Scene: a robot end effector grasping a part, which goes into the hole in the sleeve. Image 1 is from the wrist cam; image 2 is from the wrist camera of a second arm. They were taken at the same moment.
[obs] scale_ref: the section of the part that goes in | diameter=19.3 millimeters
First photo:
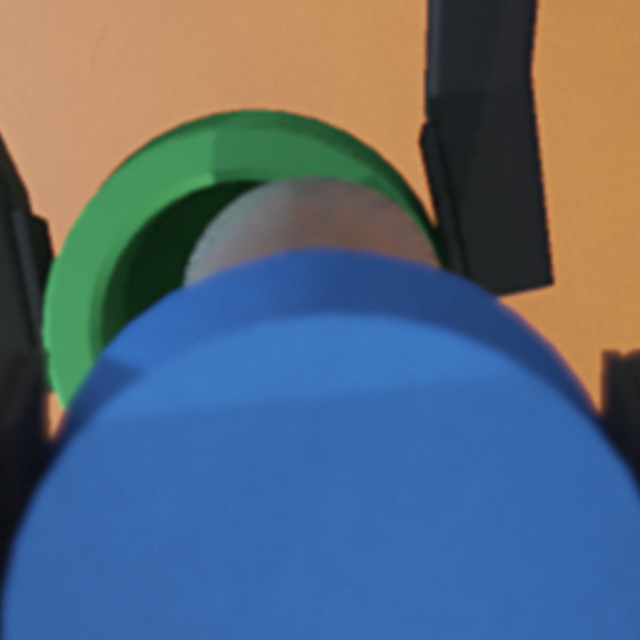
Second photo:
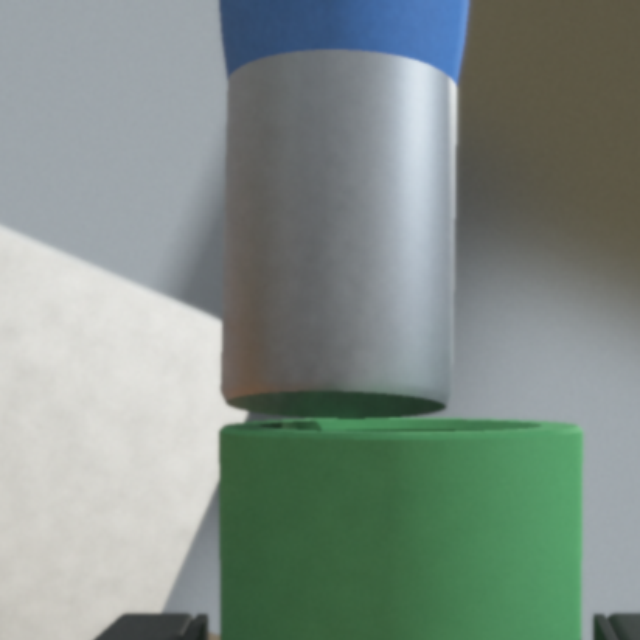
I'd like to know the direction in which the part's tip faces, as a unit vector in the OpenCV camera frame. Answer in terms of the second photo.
[-0.01, 1.00, -0.09]

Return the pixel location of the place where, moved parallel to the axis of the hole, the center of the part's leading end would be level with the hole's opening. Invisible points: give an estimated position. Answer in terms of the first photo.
[313, 300]

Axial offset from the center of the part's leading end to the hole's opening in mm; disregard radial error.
1.6 mm

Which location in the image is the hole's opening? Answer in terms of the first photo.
[246, 326]

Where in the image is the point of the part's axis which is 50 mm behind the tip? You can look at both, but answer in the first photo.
[328, 502]

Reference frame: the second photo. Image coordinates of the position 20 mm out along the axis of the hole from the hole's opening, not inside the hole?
[400, 183]

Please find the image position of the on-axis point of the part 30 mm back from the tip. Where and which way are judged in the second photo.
[342, 55]

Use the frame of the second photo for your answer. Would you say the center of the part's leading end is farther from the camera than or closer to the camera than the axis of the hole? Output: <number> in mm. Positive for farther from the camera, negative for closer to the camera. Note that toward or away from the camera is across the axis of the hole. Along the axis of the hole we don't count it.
-0.8

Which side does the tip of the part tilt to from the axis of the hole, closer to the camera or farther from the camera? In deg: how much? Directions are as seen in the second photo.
closer, 9°

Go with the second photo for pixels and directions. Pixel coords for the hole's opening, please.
[400, 424]

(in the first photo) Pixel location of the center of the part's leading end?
[313, 301]

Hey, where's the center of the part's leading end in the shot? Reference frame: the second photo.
[336, 405]

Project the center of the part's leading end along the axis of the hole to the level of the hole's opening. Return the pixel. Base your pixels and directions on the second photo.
[336, 425]

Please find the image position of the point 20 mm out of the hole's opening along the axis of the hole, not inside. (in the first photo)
[237, 347]

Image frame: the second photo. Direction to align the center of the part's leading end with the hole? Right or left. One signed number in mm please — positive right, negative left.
5.4
